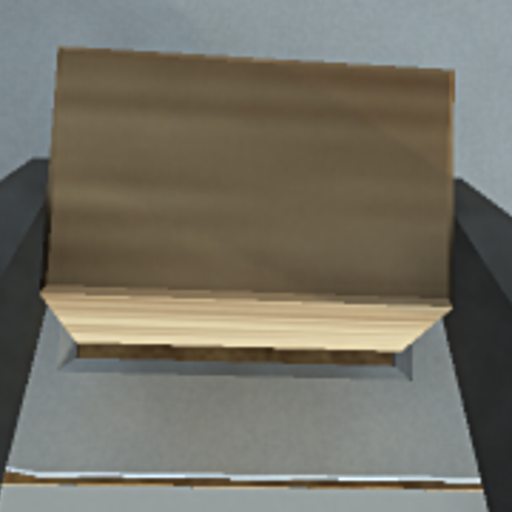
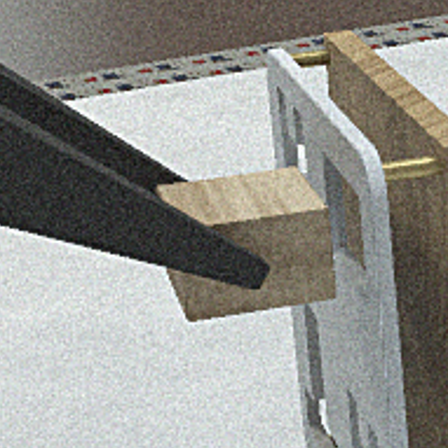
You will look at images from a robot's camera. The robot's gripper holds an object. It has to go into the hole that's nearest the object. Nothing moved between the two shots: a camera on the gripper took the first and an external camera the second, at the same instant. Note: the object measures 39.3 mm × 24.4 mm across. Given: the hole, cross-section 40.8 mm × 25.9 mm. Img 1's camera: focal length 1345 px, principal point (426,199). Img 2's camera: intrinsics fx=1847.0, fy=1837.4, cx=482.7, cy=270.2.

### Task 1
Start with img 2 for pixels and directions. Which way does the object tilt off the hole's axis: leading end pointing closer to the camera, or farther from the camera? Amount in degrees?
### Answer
Farther, 0.1°
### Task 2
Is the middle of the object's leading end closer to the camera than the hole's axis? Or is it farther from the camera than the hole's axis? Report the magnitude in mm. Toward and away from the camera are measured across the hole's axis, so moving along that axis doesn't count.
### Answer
Farther, 0.2 mm
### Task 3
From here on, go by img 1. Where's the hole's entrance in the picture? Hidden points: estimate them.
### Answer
(242,260)
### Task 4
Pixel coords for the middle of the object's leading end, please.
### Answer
(245,249)
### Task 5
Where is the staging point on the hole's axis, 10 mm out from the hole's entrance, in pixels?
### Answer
(244,245)
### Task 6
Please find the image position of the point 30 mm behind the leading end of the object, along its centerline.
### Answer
(253,194)
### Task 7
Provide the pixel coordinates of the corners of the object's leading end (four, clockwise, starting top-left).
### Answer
(95,152), (397,167), (395,346), (83,337)
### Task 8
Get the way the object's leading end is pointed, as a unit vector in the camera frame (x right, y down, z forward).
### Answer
[-0.16, 0.23, 0.96]
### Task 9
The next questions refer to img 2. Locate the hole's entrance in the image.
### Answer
(344,226)
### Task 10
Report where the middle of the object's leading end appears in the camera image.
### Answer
(317,230)
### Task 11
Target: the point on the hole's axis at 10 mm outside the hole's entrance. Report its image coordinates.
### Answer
(306,231)
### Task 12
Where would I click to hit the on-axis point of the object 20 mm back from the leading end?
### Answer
(241,241)
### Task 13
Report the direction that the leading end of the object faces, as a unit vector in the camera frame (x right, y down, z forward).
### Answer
[0.96, -0.15, 0.25]
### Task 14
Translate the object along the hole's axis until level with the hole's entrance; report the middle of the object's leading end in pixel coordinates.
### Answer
(344,226)
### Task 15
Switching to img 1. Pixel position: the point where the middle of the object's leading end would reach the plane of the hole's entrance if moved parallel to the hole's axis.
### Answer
(243,260)
